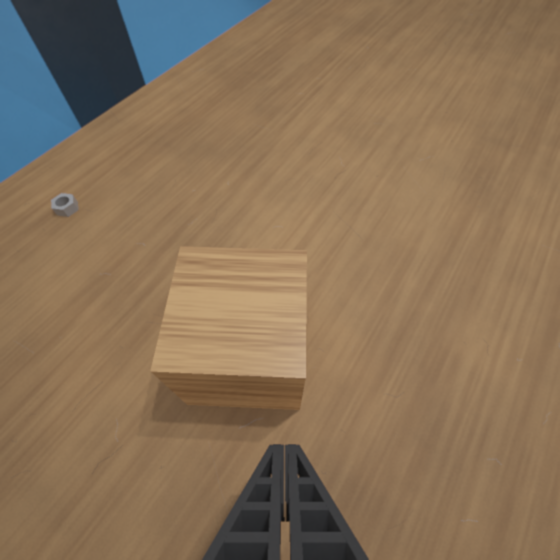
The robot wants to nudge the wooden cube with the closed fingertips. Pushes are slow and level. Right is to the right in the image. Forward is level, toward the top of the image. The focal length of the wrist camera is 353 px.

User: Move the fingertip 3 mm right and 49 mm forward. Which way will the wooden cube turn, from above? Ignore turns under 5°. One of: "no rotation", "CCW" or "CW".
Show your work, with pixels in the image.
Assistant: The push goes from [284, 452] to [291, 334].
In the image, it goes mostly up.
The center of mass is at [243, 332]. Projected to the push's height, it's at [237, 310].
The push's line passes right of the center of mass.
Pushing up, right of the center of mass, turns it counterclockwise.
Answer: CCW

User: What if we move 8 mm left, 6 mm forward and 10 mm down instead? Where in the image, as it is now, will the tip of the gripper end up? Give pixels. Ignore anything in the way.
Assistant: [264, 439]

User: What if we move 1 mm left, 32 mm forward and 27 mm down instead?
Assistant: [282, 387]
